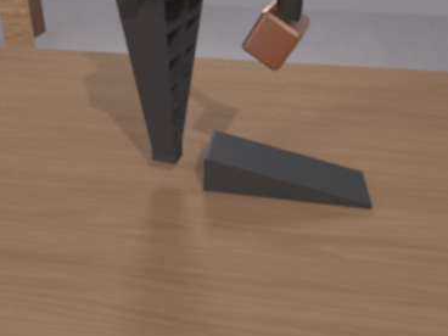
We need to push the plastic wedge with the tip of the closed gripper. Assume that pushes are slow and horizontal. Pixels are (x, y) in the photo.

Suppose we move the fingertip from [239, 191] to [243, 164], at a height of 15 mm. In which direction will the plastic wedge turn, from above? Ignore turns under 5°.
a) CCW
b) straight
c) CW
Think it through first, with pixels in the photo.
In the photo, it goes mostly up.
The center of mass is at [265, 170]. Projected to the push's height, it's at [266, 162].
The push's line passes left of the center of mass.
Pushing up, left of the center of mass, turns it clockwise.
Answer: c
